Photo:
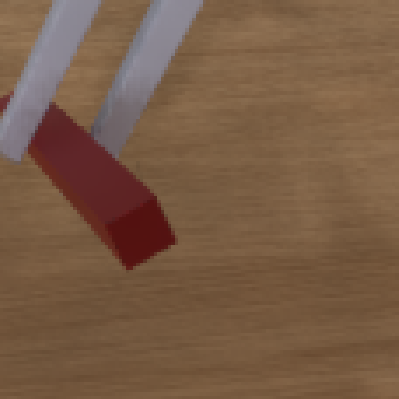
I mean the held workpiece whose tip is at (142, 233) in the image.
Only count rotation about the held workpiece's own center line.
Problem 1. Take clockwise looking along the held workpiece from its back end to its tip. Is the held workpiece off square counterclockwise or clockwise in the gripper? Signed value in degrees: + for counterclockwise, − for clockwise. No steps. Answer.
28.2
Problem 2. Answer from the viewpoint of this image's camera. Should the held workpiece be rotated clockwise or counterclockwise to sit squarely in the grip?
Counterclockwise
